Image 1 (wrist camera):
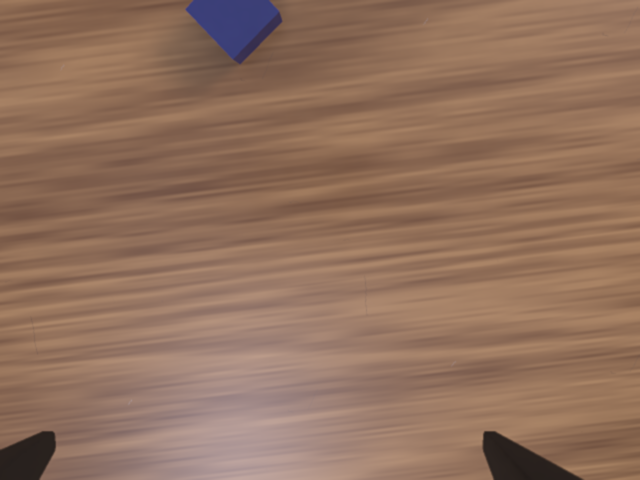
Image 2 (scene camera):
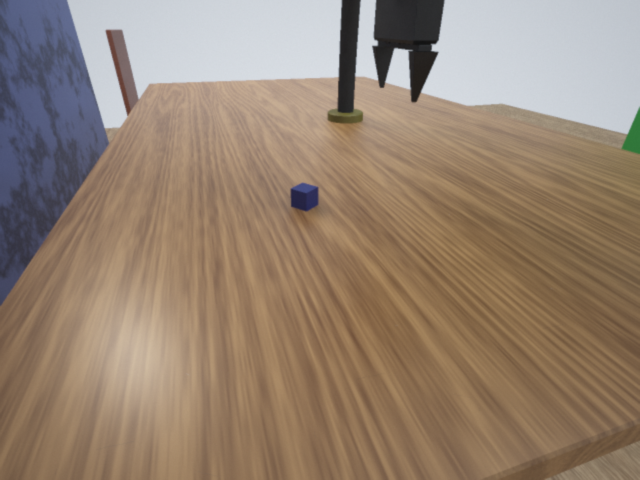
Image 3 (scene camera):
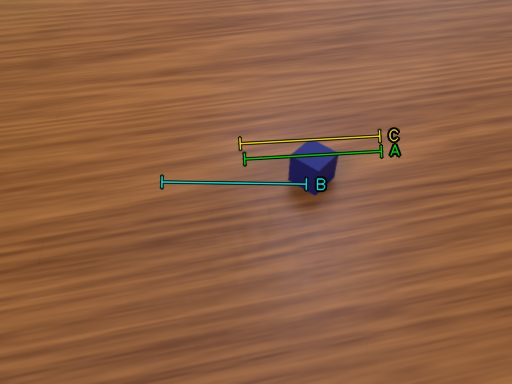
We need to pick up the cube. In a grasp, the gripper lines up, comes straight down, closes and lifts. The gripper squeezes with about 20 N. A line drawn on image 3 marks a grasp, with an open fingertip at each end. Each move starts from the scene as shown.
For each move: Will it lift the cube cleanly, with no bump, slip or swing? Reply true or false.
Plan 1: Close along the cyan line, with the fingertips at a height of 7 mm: false
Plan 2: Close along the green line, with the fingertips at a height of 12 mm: false
